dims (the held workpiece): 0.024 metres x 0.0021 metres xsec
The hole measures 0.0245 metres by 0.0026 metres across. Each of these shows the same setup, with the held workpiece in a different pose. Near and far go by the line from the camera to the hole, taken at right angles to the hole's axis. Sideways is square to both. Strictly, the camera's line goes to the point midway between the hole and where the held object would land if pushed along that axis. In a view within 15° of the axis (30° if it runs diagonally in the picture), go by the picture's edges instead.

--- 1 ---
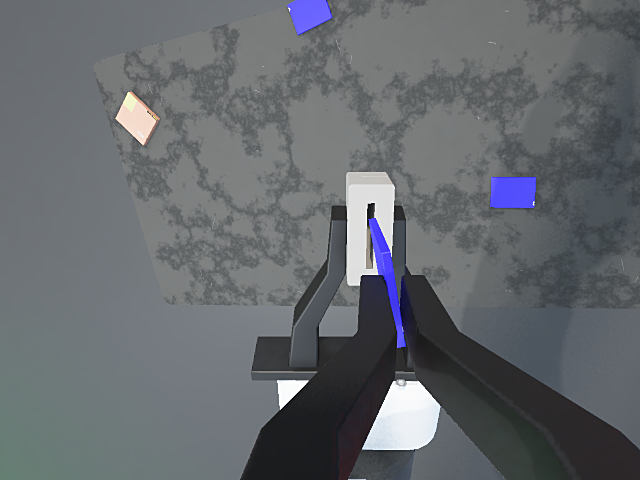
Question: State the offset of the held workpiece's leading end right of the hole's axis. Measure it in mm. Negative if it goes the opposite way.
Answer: +1.0
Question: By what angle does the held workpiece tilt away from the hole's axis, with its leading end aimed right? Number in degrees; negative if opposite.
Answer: -1
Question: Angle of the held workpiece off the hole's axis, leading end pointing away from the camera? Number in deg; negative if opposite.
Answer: +2
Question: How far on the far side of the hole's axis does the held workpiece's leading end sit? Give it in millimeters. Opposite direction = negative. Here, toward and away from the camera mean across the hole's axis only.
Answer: -2.9
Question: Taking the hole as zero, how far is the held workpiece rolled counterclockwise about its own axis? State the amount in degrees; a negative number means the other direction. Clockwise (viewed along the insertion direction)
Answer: +11
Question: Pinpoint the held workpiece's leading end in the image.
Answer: (378, 257)
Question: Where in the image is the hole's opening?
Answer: (370, 236)

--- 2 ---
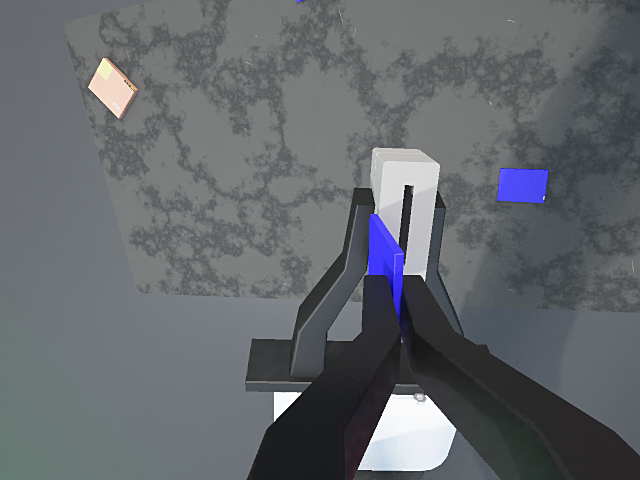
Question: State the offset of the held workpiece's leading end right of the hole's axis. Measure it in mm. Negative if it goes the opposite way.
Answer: -11.7
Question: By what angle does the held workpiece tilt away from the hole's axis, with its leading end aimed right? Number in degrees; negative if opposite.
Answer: -3
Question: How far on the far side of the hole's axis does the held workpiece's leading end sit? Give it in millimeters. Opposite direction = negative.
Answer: +3.1
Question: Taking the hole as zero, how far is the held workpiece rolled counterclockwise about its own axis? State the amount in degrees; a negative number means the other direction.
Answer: +3
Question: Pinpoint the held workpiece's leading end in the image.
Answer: (372, 253)
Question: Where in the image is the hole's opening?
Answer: (404, 226)

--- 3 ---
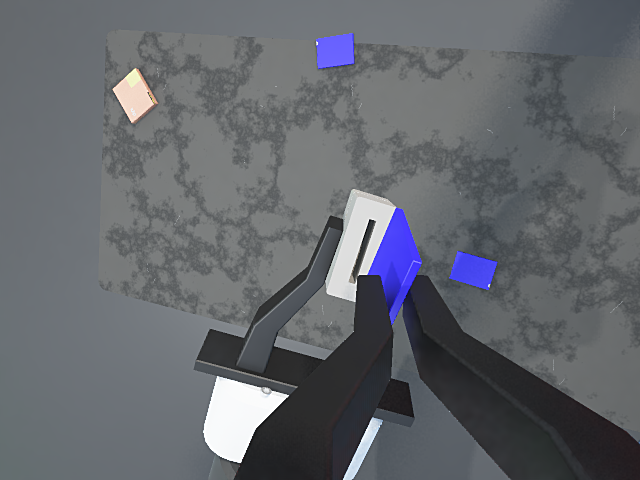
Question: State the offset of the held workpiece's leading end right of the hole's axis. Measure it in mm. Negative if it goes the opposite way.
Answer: +2.8
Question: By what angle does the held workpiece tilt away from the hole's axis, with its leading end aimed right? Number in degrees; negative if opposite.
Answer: +2
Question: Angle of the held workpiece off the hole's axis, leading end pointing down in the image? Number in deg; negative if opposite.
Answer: -13
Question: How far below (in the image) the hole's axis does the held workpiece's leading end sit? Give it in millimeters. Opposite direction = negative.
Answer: -10.1
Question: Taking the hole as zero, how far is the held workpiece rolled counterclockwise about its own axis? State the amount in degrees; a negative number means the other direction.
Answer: -1
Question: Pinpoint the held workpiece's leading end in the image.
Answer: (383, 244)
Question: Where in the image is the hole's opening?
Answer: (362, 252)
